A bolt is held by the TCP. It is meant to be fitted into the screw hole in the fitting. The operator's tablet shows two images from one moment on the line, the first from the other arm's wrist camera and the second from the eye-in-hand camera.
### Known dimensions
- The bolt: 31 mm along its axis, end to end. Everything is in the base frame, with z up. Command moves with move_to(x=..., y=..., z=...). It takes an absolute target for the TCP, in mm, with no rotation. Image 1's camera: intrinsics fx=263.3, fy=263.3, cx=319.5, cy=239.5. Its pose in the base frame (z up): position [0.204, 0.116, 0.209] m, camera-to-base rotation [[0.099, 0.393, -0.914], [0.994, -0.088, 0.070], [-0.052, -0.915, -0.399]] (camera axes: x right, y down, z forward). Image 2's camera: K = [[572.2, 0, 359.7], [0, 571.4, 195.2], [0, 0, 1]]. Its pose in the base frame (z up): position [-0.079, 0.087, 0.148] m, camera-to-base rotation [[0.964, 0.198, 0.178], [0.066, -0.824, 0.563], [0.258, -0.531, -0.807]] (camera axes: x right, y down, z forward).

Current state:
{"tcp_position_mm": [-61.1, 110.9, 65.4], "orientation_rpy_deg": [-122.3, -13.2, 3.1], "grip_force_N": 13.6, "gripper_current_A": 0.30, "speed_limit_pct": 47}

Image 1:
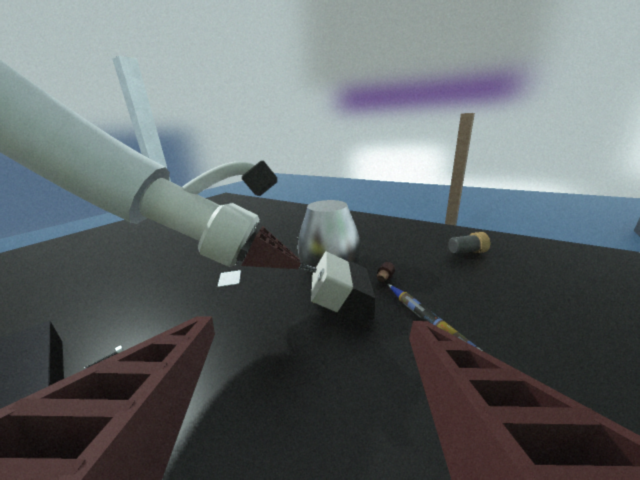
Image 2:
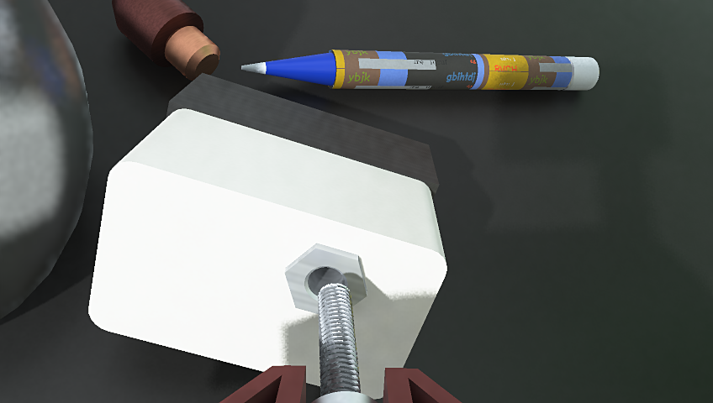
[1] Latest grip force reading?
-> 13.6 N
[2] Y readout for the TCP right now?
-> 110.9 mm
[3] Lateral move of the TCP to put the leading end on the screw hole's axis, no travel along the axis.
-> move_to(x=-62.5, y=109.5, z=62.8)
